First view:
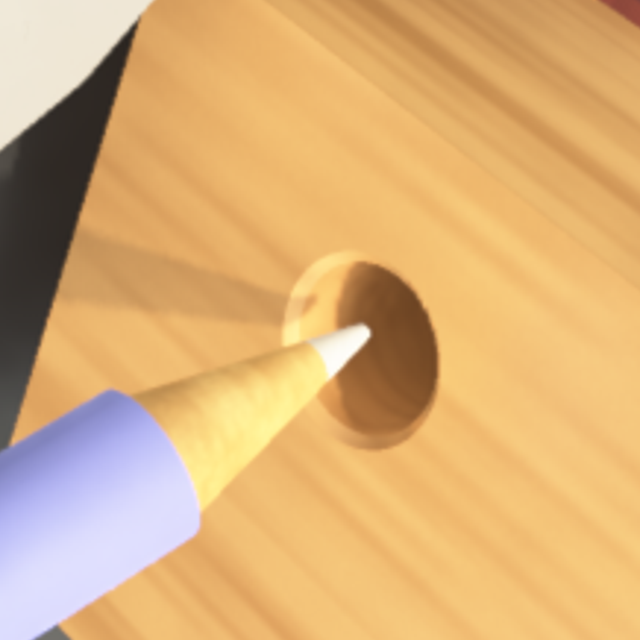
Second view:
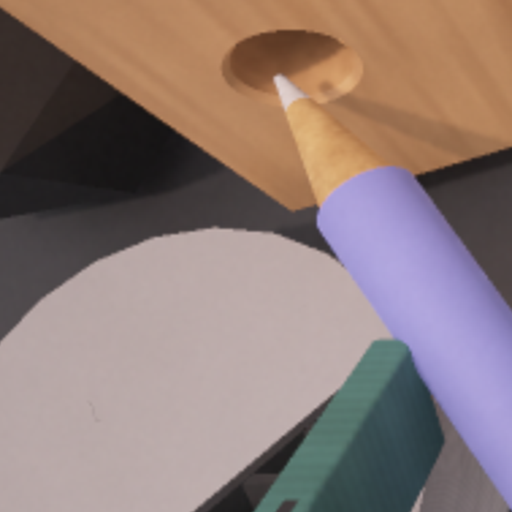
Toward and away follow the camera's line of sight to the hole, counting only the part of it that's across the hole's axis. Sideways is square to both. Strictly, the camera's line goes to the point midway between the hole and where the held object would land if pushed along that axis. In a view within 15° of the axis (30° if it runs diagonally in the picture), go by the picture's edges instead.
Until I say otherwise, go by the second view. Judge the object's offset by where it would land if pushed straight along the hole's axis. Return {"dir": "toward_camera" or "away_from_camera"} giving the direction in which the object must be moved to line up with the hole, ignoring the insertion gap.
{"dir": "toward_camera"}
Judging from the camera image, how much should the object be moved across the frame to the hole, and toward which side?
2 mm toward the right
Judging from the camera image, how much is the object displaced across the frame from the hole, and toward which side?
2 mm toward the left
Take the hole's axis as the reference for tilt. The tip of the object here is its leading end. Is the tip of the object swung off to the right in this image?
No.
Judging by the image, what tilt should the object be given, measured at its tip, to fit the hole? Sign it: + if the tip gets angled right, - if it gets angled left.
20°
